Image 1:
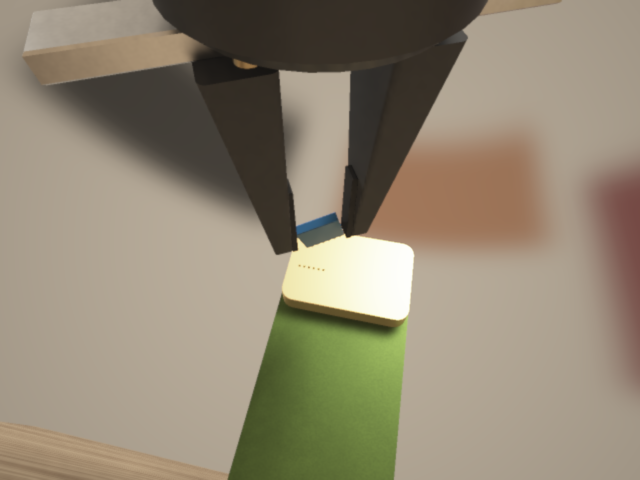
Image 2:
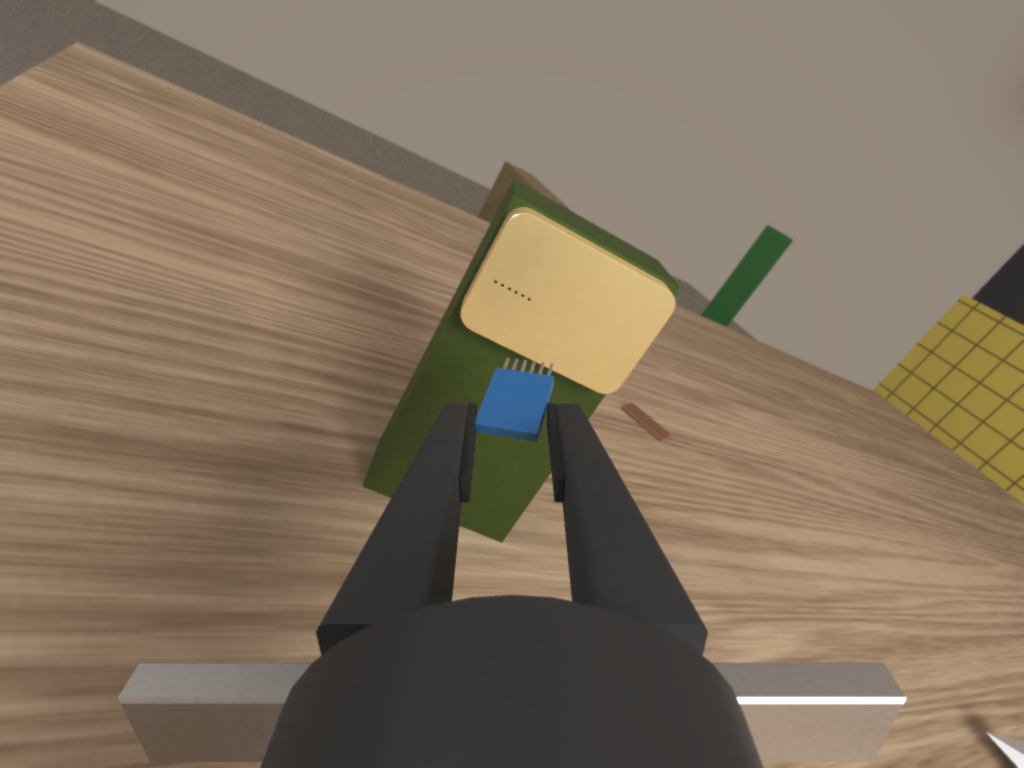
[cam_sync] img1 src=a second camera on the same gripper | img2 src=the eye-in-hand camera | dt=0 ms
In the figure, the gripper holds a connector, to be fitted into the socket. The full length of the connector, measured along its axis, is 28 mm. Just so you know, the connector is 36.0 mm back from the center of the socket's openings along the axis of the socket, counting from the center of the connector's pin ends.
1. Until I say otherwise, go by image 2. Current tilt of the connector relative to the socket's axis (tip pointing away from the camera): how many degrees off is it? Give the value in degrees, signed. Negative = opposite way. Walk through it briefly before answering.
If it were straight, the connector would be seen about 26° from end-on
It's seen about 43° from end-on
Its tail end leans 43 - 26 = 17° further from the camera, so its tip points nearer to the camera
Final answer: -17
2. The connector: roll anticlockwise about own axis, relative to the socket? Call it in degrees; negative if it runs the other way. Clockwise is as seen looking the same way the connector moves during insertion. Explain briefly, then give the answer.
Across its tip, its midline runs from (507, 358) to (553, 364)
Matched to the socket, that would run from (509, 350) to (550, 372)
So it's rolled about 28° anticlockwise
Final answer: 28
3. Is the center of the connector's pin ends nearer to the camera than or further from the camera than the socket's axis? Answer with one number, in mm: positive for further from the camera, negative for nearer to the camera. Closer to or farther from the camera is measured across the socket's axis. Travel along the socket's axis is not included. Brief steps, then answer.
Image 2: tip at (529, 361), socket at (512, 290)
Image 1: tip at (326, 241), socket at (311, 267)
Let g be the gap along the axis, d the offset away from image 2's camera, and s the offset to the right in image 2
s ≈ 4.6 mm
In image 2 it looks 19.8 mm out along the axis: 0.32 g + 0.95 d - 0.04 s = 19.8
In image 1 it looks 11.1 mm out along the axis: 0.48 g - 0.84 d + 0.24 s = 11.1
Solving: g = 36.3 mm, d = 8.8 mm
Final answer: 8.8
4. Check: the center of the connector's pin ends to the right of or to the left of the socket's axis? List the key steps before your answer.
Tip at (529, 361), socket at (512, 290)
Gap along the axis ≈ 36.0 mm
Pushed straight in, it lands at (527, 315)
Its miss has a component of 13.7 px to the right
Scale that way ≈ 2.98 px/mm
Offset = 13.7 / 2.98 = 4.6 mm
Final answer: Right
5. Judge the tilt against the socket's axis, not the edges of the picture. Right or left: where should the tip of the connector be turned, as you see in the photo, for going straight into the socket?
left
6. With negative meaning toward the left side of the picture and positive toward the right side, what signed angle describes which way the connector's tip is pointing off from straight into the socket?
+15°
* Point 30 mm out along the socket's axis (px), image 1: (310, 235)
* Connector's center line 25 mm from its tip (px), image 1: (316, 225)
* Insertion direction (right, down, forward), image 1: [0.00, 0.55, 0.84]
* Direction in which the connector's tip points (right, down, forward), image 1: [0.16, 0.23, 0.96]
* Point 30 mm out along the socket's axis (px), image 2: (512, 324)
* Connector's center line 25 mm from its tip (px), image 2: (508, 425)
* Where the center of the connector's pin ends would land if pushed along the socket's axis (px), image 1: (325, 279)
